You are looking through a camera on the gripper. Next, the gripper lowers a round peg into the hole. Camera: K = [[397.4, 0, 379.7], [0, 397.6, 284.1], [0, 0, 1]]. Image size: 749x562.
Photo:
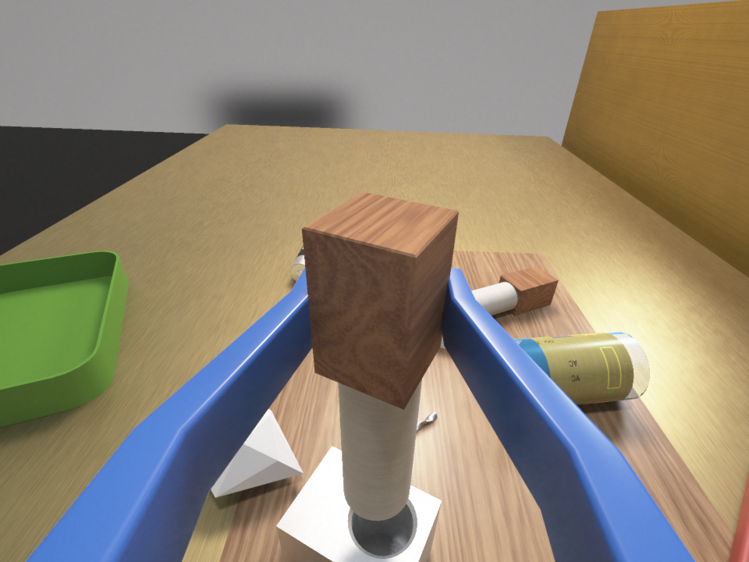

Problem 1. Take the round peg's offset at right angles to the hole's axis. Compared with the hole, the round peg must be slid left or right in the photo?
Right
